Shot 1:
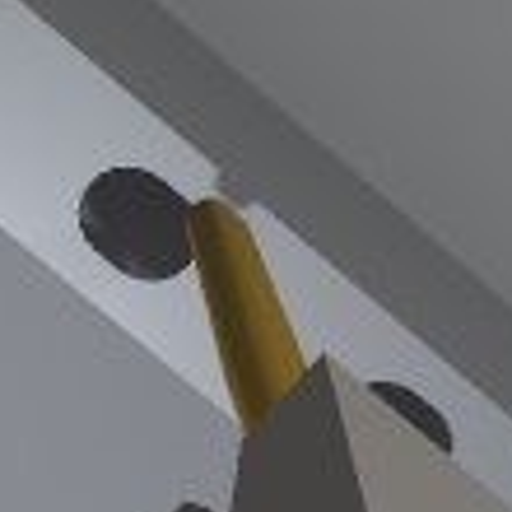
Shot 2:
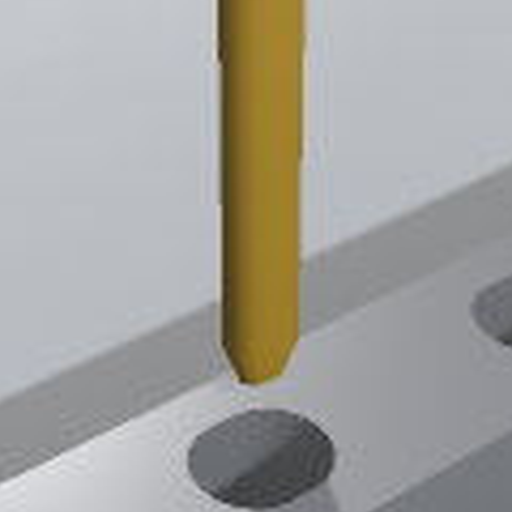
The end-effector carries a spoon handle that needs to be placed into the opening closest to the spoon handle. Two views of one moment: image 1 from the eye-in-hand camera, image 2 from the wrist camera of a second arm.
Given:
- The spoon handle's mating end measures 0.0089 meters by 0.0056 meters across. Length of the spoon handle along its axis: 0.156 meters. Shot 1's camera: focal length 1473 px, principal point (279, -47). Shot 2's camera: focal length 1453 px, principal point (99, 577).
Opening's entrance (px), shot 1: (139, 224)
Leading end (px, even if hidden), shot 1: (215, 220)
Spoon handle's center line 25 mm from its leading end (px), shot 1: (235, 278)
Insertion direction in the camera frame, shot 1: [0.06, -0.21, 0.98]
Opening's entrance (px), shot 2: (261, 457)
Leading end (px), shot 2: (260, 375)
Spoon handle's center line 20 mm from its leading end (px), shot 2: (261, 200)
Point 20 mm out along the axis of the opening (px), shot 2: (286, 307)
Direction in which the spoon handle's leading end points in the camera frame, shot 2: [0.06, 0.80, 0.60]
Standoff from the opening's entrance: 2.6 mm
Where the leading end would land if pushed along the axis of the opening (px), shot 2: (258, 392)
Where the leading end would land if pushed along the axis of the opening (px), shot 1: (217, 212)
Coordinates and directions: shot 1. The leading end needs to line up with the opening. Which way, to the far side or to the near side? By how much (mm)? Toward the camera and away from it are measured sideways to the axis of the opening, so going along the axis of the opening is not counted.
4.9 mm to the far side
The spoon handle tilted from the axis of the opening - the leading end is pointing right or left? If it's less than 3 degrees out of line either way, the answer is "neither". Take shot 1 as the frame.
Left
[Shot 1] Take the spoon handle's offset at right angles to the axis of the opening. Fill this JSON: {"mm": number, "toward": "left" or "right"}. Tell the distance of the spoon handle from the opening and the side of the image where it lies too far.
{"mm": 9.0, "toward": "right"}
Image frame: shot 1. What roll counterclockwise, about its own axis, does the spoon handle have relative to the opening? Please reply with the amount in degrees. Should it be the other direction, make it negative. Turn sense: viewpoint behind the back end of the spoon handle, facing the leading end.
0
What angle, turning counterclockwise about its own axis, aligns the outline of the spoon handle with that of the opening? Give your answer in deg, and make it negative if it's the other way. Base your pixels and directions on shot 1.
0
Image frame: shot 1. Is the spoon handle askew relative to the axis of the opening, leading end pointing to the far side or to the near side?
Far side
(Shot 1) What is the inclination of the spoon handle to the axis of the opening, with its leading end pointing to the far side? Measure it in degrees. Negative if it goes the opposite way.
11
